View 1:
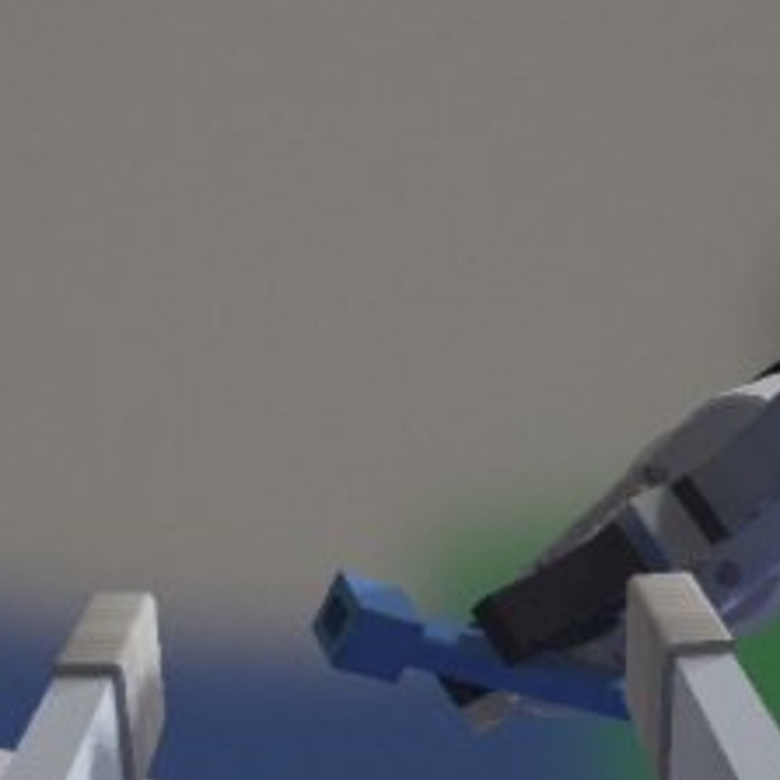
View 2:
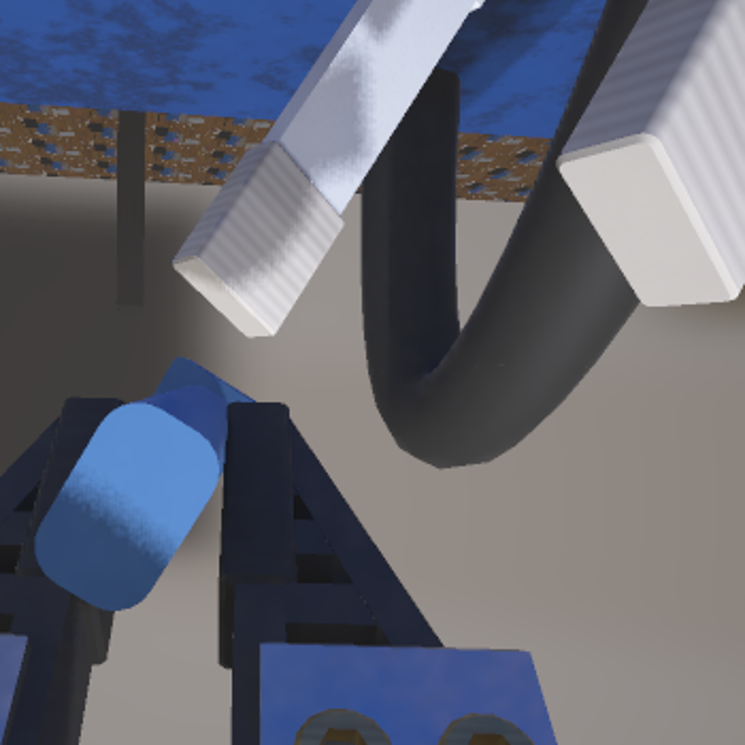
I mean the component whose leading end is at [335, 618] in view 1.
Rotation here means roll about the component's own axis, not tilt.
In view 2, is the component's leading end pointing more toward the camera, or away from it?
Away
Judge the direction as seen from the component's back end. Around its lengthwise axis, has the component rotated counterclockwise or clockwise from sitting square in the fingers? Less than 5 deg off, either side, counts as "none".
Clockwise
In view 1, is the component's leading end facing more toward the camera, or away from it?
Toward
